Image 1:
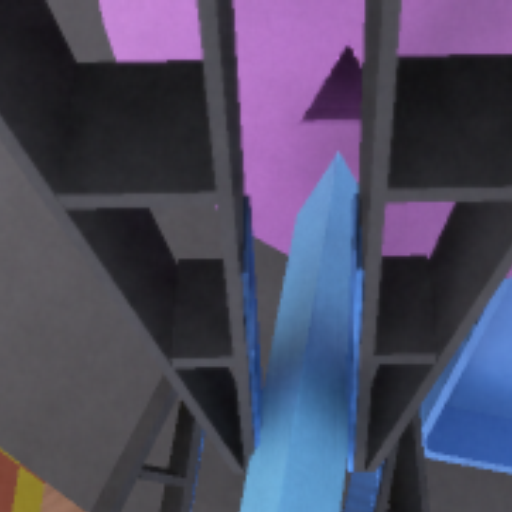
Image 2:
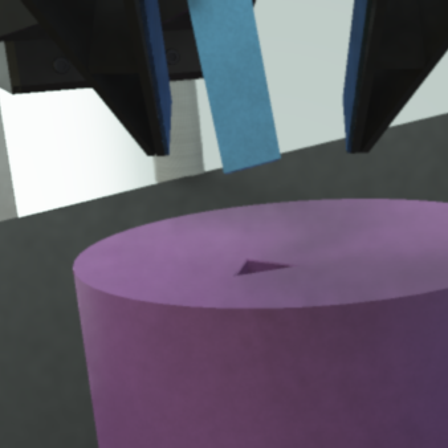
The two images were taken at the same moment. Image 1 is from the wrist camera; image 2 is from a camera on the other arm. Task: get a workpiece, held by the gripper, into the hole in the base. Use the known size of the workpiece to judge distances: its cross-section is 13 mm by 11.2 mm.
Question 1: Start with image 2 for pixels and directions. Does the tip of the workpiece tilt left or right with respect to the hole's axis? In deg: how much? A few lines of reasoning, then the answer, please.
Tip at (246, 165)
30 mm back along its center line: (217, 17)
If it were straight, that would be at (235, 15)
The difference has a component of 18.5 px left
At about 5.0 px/mm, that's 18.5 / 5.0 = 3.7 mm
Its back end leans asin(3.7 / 30) = 7° that way, so its tip points right
Answer: Right, 7°
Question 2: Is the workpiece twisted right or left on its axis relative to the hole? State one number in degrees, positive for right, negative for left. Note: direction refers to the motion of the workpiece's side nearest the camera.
1
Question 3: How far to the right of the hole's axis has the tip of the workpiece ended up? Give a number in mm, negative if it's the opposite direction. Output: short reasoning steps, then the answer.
Tip at (246, 165), hole at (259, 266)
Gap along the axis ≈ 22.7 mm
Pushed straight in, it lands at (254, 269)
Its miss has a component of 5.4 px left
Scale that way ≈ 4.51 px/mm
Offset = 5.4 / 4.51 = 1.2 mm
Answer: -1.2
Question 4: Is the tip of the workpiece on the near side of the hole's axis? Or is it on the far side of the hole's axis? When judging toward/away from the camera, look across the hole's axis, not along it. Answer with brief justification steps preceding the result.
Image 2: tip at (246, 165), hole at (259, 266)
Image 1: tip at (338, 195), hole at (346, 96)
Let g be the gap along the axis, d the offset away from image 2's camera, and s the offset to the right in image 2
s ≈ -1.2 mm
In image 2 it looks 21.4 mm out along the axis: 0.97 g + 0.25 d = 21.4
In image 1 it looks 13.1 mm out along the axis: 0.52 g - 0.78 d + 0.35 s = 13.1
Solving: g = 22.6 mm, d = -2.2 mm
Answer: Near side
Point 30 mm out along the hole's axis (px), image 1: (352, 216)
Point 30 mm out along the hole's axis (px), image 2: (249, 129)
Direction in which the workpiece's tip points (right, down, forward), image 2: [0.20, 0.92, 0.34]
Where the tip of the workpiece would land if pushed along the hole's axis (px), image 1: (334, 106)
